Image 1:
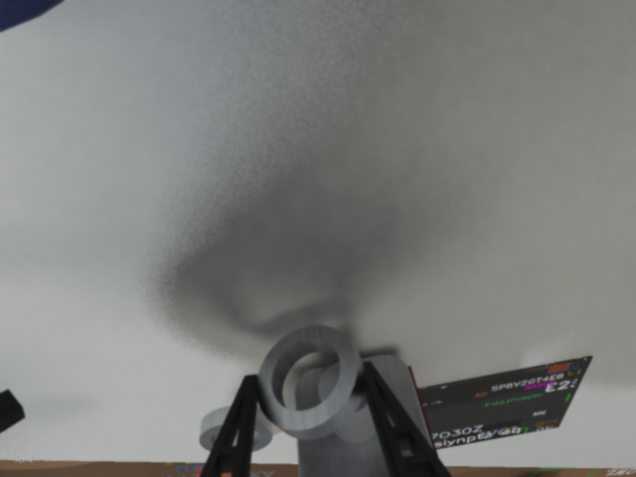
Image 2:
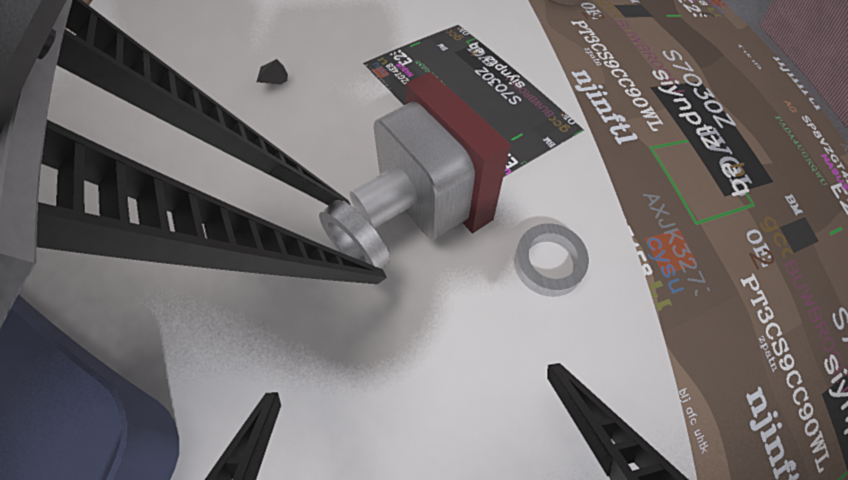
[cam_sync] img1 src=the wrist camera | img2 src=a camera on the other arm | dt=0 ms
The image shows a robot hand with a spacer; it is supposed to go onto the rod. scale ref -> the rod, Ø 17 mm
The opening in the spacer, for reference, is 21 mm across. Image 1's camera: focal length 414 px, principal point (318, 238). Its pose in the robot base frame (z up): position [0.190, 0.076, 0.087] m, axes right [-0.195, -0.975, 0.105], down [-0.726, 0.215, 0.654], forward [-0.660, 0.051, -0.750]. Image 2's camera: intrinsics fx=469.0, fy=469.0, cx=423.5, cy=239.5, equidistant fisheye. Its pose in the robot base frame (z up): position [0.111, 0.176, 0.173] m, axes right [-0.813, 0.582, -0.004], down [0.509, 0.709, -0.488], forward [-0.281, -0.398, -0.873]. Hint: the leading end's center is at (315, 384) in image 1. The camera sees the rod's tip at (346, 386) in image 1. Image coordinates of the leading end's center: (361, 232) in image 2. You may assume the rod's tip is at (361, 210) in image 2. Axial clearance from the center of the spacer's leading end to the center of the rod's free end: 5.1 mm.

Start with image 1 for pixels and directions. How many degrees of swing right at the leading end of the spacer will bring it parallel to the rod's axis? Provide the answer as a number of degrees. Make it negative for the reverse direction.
-12
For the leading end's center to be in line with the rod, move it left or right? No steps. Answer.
Right
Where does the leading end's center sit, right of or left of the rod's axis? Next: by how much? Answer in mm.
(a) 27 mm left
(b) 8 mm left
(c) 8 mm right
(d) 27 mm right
b
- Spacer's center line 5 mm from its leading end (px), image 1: (308, 376)
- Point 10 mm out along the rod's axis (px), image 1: (340, 368)
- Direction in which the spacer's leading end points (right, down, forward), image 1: [0.38, 0.66, 0.65]
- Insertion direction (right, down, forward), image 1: [0.19, 0.73, 0.66]
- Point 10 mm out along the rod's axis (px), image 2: (338, 223)
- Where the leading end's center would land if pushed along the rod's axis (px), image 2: (372, 225)
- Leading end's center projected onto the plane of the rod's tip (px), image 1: (318, 392)
